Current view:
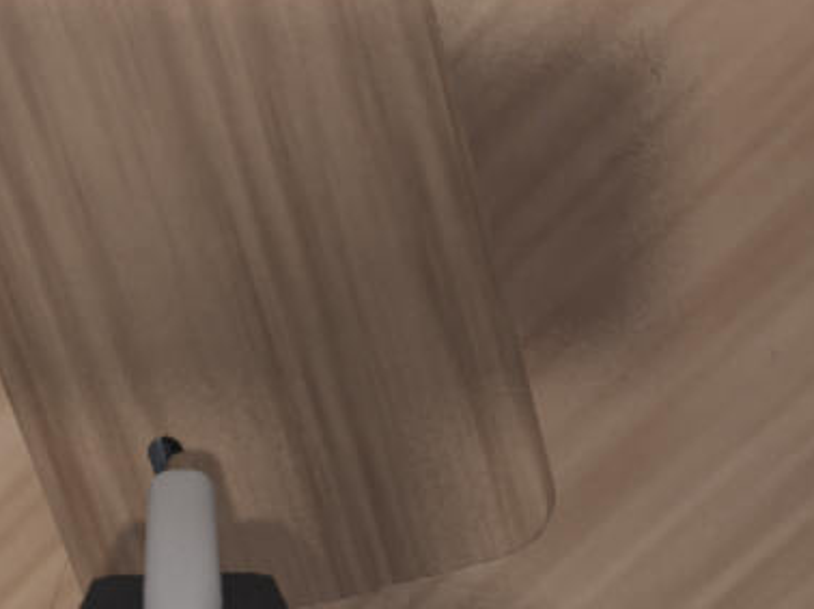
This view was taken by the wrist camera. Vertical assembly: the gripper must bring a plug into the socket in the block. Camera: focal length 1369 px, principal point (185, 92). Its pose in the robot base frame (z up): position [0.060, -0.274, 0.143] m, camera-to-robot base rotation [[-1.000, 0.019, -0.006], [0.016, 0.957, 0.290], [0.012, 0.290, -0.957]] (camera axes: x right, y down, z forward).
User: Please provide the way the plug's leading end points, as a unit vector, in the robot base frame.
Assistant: [0.00, 0.00, -1.00]
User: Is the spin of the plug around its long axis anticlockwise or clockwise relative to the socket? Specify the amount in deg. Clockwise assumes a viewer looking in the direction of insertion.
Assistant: clockwise, 16.0 degrees
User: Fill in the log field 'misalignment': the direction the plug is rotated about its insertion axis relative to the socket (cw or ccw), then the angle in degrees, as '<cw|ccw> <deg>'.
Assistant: cw 16.0
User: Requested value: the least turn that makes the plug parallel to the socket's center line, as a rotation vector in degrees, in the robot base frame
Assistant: [0, 0, 0]
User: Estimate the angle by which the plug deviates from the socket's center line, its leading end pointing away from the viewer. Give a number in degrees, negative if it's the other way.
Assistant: 0.0
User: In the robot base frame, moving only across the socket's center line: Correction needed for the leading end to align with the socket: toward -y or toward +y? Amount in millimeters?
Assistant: -y, 0.3 mm
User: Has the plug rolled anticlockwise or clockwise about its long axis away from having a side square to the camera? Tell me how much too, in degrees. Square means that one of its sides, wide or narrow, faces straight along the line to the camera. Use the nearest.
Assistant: 0.0 degrees
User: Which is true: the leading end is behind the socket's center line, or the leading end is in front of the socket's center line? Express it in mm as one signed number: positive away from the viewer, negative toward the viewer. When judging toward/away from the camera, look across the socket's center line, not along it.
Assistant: +0.2
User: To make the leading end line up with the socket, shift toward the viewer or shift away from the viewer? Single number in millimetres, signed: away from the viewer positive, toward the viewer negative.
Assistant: -0.2
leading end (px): (181, 492)
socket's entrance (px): (174, 479)
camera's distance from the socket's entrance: 12.8 cm
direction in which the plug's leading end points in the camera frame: [-0.01, -0.29, 0.96]
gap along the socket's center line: 1.8 mm
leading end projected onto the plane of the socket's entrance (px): (181, 481)
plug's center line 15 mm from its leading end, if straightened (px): (182, 601)
